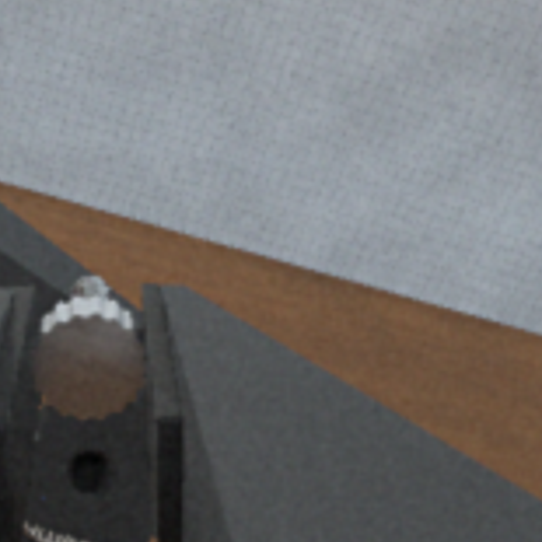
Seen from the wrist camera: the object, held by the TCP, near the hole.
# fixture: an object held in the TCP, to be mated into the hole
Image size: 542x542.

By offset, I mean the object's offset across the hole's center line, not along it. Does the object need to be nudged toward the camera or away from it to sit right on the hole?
Away from it

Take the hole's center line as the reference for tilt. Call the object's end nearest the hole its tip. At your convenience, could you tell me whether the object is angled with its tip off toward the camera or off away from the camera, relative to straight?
Toward

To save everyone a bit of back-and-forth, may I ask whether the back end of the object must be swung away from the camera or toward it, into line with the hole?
Toward
